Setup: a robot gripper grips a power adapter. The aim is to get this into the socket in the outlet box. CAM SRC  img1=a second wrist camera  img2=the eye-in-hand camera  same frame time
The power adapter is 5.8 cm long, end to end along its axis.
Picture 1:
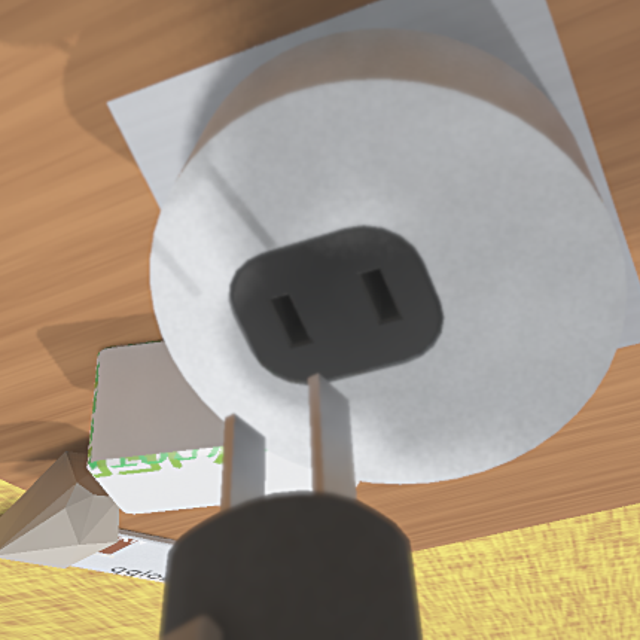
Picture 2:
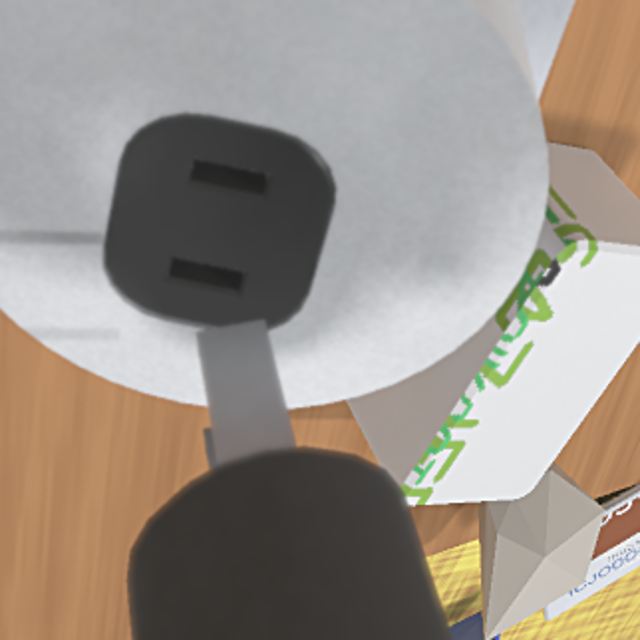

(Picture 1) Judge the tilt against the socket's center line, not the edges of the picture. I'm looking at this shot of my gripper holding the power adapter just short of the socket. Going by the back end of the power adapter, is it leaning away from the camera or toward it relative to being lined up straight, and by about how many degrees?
Away from the camera, 13°
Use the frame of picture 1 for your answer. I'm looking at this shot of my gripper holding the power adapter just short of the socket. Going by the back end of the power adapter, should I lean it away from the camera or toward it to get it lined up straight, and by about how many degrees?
Toward the camera, 13°
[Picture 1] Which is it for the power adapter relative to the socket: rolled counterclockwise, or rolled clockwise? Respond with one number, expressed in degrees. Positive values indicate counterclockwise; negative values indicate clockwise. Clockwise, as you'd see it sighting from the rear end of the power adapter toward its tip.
13
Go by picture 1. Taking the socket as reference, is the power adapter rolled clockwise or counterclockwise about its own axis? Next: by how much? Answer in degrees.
13° counterclockwise
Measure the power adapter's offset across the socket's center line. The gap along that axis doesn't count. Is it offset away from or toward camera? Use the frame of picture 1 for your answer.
Away
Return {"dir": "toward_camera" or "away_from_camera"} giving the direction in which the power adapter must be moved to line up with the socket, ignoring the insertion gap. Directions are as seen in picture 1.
{"dir": "toward_camera"}
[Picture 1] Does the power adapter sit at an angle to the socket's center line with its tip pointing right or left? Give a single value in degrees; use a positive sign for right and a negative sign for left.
-10
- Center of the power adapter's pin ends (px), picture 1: [286, 406]
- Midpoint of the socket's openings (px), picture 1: [334, 308]
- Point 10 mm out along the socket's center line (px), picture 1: [327, 356]
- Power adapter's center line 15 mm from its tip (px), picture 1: [287, 525]
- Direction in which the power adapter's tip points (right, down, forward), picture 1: [0.01, -0.58, 0.81]
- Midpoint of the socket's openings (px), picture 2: [216, 229]
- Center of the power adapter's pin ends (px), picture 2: [232, 378]
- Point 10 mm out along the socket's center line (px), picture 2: [202, 302]
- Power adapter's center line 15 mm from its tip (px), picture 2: [262, 520]
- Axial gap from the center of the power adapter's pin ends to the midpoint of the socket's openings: 11.4 mm
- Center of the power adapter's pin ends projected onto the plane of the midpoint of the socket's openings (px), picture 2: [245, 291]
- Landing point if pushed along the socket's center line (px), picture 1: [297, 348]
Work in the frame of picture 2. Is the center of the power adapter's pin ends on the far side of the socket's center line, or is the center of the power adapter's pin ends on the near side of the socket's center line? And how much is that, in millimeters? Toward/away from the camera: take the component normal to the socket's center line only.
7.4 mm to the far side
